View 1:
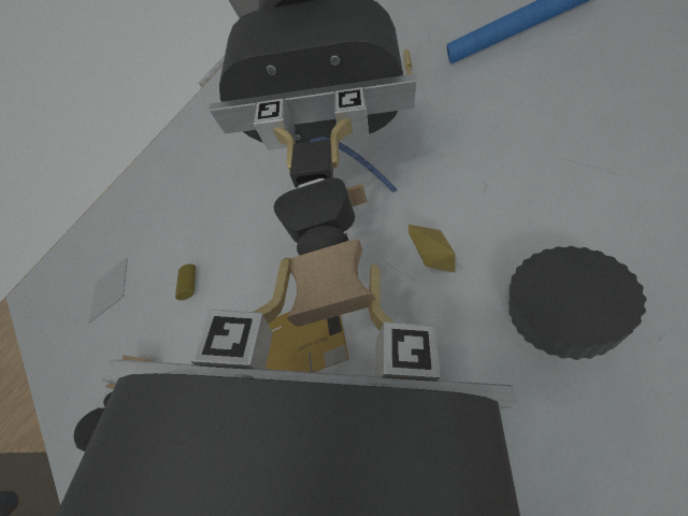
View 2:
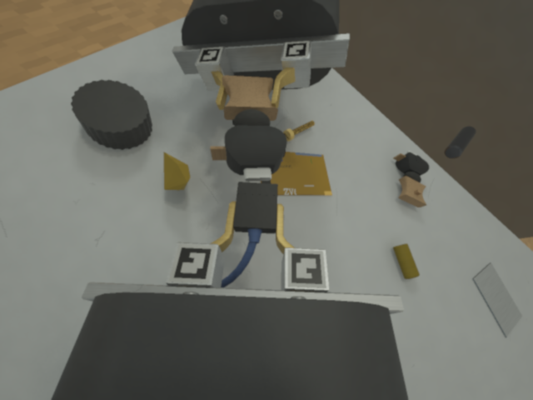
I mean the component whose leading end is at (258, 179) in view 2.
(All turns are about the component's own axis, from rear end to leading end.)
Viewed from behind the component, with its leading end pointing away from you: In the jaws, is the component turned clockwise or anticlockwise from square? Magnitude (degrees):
17 degrees anticlockwise

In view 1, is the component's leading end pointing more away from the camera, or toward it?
away
